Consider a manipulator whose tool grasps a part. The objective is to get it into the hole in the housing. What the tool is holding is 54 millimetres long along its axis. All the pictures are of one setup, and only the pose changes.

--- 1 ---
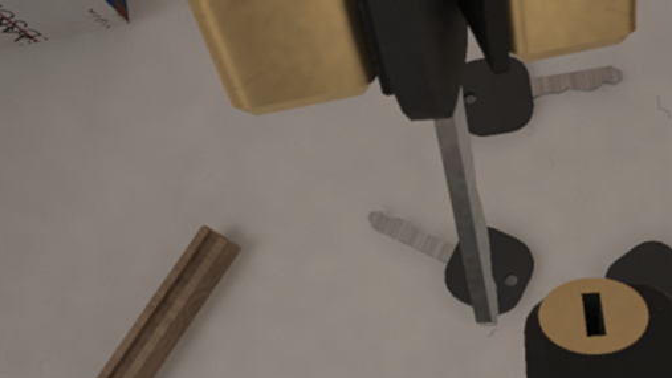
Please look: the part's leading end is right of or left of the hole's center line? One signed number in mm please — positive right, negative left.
-12

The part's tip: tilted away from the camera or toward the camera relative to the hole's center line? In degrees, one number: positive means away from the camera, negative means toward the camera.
0

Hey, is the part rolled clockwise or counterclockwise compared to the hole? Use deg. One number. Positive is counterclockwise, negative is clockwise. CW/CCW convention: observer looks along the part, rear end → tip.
-4
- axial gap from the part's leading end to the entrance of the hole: 0 mm

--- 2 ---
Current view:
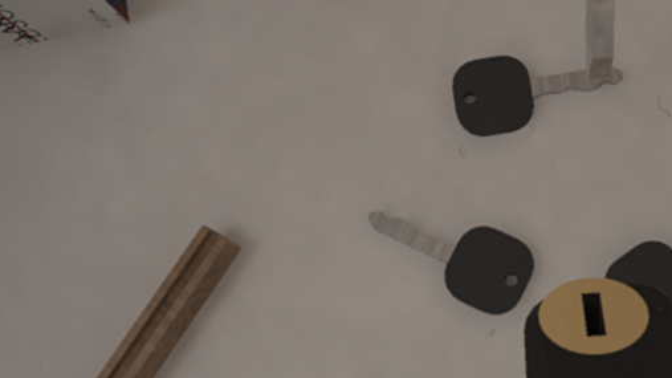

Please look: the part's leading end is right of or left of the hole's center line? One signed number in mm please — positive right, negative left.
0

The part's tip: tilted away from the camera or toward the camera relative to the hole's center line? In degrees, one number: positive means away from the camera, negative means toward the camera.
0

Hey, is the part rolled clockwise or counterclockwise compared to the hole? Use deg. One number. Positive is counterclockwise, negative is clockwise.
0
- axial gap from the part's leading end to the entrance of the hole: 30 mm

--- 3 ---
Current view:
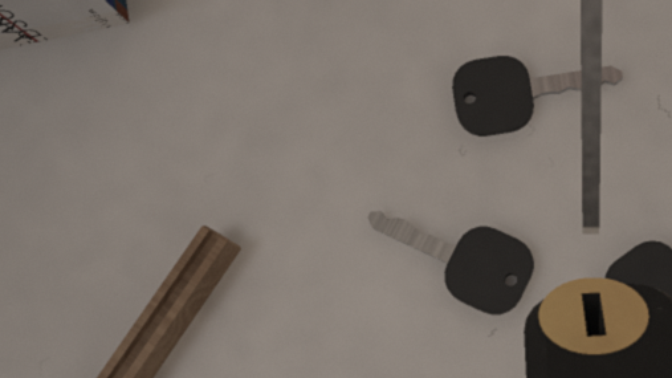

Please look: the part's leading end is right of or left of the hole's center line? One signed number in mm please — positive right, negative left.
0

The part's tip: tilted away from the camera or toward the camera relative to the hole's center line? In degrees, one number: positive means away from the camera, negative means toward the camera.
2

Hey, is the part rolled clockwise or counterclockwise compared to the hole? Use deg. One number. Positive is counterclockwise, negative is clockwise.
-6
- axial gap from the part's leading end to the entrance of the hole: 10 mm
